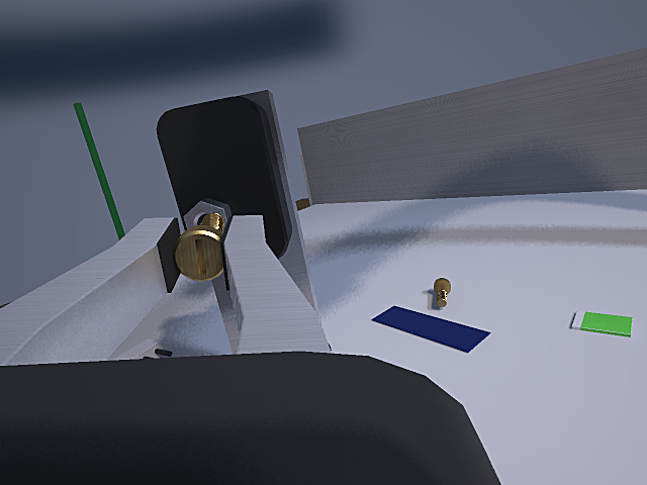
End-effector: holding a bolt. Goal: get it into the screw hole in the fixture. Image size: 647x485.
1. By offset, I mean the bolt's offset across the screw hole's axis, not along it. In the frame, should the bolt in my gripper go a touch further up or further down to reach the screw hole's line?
down
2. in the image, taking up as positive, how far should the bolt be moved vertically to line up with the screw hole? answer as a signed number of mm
-5.8 mm
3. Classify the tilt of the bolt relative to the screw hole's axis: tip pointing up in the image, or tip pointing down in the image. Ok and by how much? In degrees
Up, 3°
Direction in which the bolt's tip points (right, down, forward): [-0.17, -0.30, 0.94]
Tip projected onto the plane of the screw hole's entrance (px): [228, 211]
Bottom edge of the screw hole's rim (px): [207, 234]
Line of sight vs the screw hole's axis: 21°
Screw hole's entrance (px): [206, 224]
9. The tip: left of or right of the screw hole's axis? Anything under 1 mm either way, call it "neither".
Right
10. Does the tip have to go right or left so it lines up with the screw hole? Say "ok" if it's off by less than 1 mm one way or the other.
Left
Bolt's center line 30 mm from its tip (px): [203, 248]
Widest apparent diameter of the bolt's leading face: 22 px
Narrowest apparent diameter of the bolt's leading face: 20 px
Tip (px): [213, 222]
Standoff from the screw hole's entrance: 23.0 mm
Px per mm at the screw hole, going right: 2.3
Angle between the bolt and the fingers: 11°
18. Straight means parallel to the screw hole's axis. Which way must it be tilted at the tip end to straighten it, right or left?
right
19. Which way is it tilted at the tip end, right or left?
left
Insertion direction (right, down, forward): [0.00, -0.26, 0.97]
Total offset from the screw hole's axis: 11.3 mm
